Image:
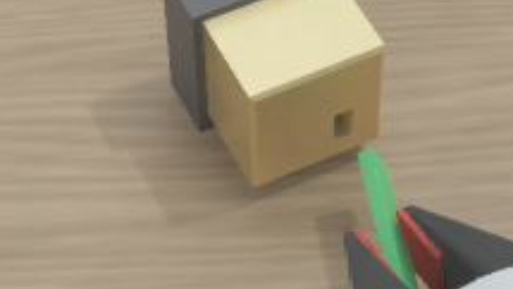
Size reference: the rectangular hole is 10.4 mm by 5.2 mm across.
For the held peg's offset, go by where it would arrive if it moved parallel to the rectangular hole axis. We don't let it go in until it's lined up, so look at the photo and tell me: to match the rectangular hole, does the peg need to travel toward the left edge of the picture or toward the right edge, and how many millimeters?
Toward the left edge, 2 mm
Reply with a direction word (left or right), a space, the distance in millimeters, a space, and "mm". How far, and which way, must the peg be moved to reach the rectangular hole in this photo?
left 2 mm
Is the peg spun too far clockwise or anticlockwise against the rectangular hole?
anticlockwise
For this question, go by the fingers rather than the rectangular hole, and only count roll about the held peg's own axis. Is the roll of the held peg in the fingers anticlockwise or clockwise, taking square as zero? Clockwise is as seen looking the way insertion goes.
Anticlockwise
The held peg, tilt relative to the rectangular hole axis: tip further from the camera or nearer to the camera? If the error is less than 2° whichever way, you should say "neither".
Further
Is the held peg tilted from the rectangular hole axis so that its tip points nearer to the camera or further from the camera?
Further
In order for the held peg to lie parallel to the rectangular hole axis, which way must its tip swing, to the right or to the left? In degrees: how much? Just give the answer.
Left, 15°
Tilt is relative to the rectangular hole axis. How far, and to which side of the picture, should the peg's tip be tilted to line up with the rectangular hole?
15° to the left
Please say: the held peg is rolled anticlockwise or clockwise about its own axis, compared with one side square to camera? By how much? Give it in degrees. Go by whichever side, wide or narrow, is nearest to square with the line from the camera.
Unclear from this view: somewhere between 7° anticlockwise and 37° anticlockwise. A closer look or another angle would help.
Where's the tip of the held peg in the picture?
(371, 157)
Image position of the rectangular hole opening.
(343, 125)
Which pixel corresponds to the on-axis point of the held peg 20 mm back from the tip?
(388, 222)
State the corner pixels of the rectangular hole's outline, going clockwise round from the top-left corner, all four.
(334, 116), (352, 108), (351, 133), (333, 140)
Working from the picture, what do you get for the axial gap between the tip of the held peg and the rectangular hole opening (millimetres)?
13 mm
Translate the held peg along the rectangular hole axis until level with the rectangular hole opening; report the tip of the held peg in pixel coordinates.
(347, 121)
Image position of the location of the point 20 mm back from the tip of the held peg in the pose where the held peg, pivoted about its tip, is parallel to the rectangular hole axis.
(409, 216)
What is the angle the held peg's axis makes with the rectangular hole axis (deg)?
16°
